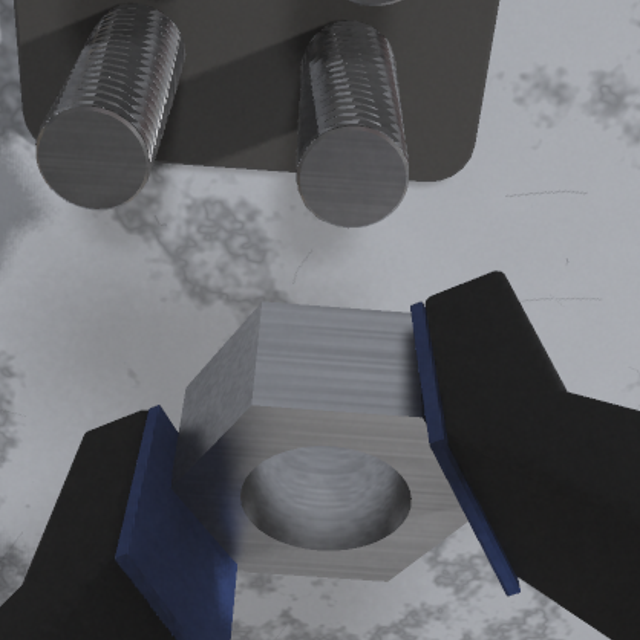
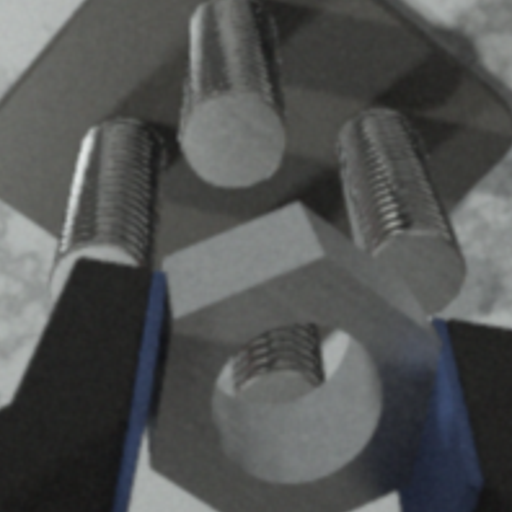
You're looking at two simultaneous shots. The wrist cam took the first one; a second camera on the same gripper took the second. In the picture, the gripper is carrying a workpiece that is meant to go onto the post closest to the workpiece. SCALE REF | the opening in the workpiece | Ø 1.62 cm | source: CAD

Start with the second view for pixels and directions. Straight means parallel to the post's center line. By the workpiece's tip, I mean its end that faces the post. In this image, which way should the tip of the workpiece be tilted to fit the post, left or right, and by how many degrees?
Right, 7 degrees
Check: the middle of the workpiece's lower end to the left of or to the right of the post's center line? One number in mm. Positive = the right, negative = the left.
+4
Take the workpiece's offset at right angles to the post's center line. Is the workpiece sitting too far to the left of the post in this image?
No
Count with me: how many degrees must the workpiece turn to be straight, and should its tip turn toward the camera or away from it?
7 degrees, toward the camera.
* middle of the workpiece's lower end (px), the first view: (329, 396)
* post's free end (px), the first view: (352, 179)
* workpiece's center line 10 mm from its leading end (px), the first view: (326, 471)
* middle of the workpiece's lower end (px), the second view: (274, 334)
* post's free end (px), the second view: (234, 141)
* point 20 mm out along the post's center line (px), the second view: (235, 211)
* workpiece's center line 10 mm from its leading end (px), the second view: (290, 384)
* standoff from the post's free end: 46 mm
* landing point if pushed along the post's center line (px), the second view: (262, 141)
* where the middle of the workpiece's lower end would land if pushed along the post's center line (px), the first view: (329, 195)
